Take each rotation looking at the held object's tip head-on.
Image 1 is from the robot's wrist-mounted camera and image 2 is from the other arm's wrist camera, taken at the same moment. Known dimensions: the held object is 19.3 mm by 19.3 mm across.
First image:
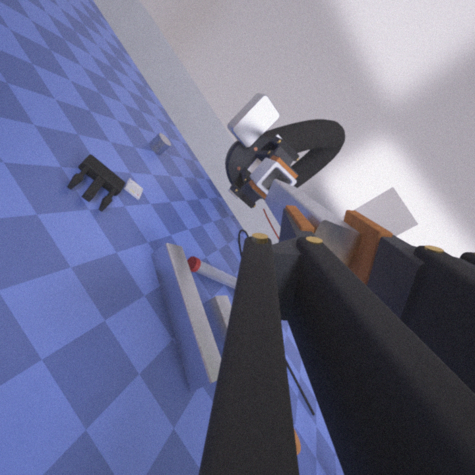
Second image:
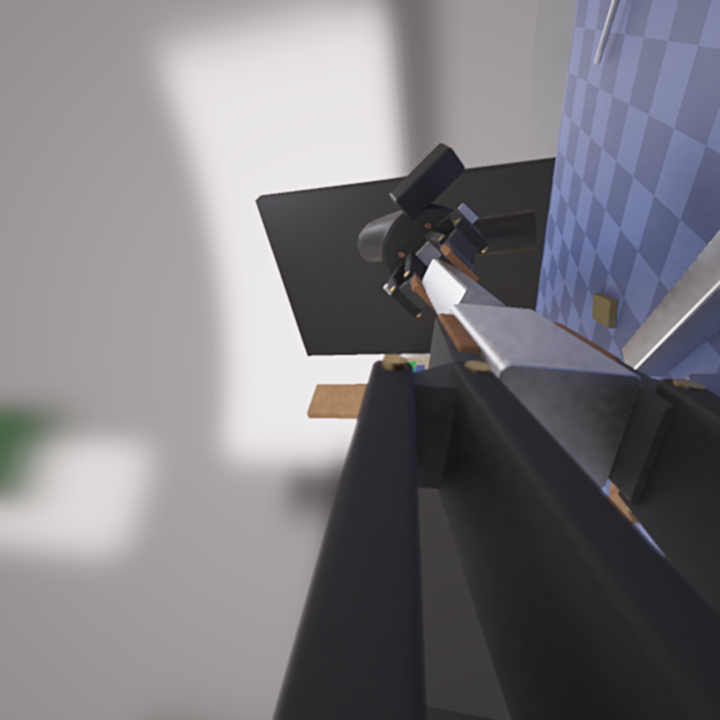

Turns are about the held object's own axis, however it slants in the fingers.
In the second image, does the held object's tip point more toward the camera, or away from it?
toward
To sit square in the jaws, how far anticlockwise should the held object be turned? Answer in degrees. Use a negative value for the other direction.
-18
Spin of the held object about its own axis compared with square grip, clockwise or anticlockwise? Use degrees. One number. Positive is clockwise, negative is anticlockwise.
-18
